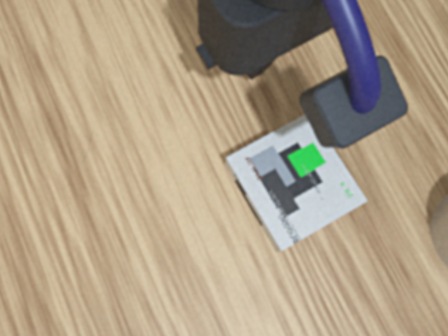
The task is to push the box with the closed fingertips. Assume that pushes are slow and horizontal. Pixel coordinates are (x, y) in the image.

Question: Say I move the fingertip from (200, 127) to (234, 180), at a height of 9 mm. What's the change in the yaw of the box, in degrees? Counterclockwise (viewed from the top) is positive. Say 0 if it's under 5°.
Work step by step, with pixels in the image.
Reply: In the image, it goes mostly down.
The center of mass is at (293, 182).
The push's line passes left of the center of mass.
Pushing down, left of the center of mass, turns it counterclockwise.
Answer: 13
